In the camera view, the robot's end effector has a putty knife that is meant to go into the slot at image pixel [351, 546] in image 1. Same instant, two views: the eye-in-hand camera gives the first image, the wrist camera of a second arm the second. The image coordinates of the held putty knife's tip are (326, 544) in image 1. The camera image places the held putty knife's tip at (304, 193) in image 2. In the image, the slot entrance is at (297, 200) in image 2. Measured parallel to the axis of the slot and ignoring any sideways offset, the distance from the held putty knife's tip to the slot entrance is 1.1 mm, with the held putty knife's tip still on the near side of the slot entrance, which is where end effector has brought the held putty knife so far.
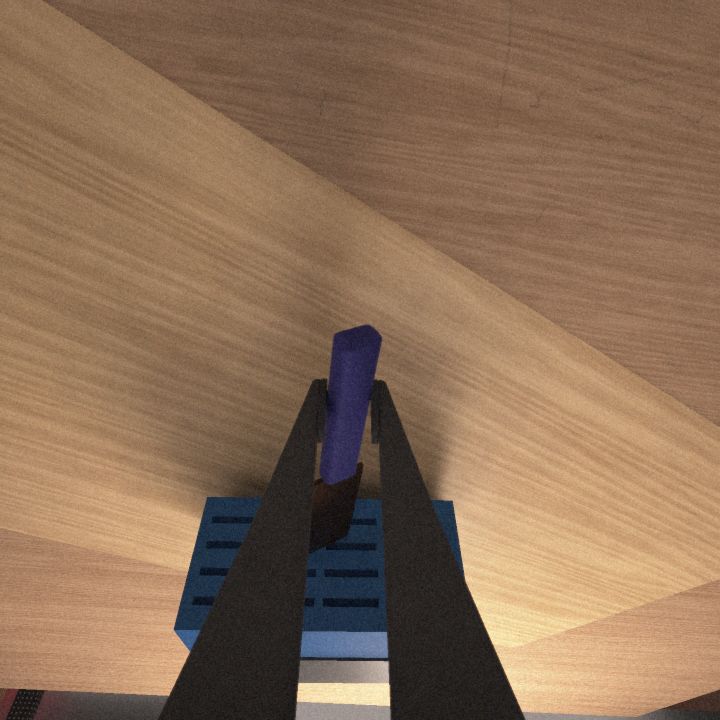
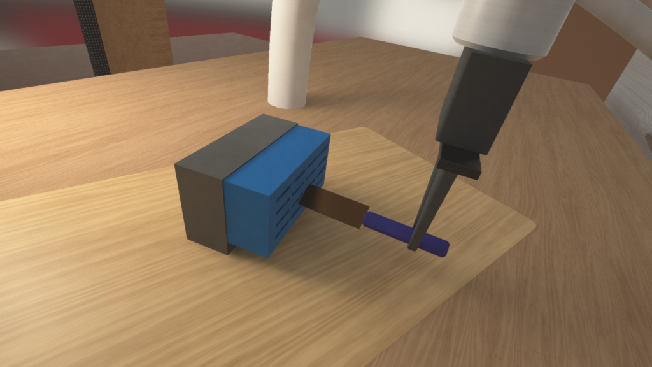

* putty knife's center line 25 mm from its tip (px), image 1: (329, 520)
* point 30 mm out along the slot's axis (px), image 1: (352, 516)
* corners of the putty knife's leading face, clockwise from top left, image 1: (304, 554), (346, 534), (347, 535), (305, 555)
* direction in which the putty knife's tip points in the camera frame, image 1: [-0.11, 0.71, 0.69]
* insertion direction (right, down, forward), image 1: [-0.02, 0.71, 0.70]
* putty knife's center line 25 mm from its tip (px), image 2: (326, 202)
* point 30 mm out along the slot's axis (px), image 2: (326, 209)
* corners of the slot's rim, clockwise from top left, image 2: (303, 191), (302, 194), (291, 209), (291, 205)
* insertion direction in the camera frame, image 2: [-0.93, -0.29, 0.24]
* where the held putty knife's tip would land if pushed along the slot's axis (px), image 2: (302, 193)
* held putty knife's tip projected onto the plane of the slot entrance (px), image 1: (326, 545)
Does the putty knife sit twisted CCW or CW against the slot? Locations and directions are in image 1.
It sits twisted 29.4° CCW.
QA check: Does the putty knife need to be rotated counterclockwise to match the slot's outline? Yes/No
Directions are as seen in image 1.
No
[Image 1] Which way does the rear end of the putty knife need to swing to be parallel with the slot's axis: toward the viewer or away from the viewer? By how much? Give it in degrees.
0.0°
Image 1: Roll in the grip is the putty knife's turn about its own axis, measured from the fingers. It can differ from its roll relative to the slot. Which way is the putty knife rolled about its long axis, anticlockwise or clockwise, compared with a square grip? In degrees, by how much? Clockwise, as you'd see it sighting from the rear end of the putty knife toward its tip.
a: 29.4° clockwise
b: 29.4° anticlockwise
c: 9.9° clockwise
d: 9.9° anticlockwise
b
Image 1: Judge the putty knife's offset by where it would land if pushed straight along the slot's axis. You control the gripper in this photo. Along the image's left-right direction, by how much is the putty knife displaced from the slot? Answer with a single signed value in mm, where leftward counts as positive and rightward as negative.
+13 mm
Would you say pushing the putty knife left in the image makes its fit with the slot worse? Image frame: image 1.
Yes
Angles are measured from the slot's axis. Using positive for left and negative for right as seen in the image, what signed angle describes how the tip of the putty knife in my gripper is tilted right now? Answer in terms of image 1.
5.2°
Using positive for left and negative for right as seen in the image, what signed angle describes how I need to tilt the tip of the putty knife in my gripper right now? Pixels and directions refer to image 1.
-5.2°
